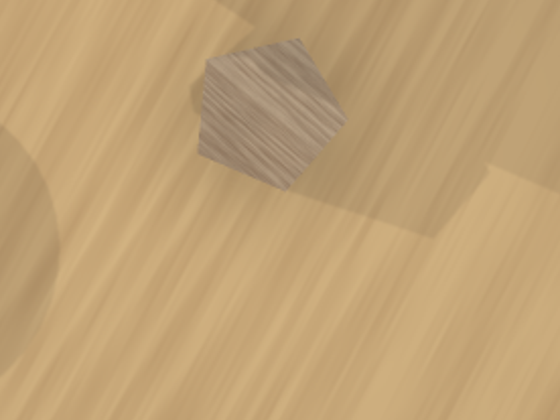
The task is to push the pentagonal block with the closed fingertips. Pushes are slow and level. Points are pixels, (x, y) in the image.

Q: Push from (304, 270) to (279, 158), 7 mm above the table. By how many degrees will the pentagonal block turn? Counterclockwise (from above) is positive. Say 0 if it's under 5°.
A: 0
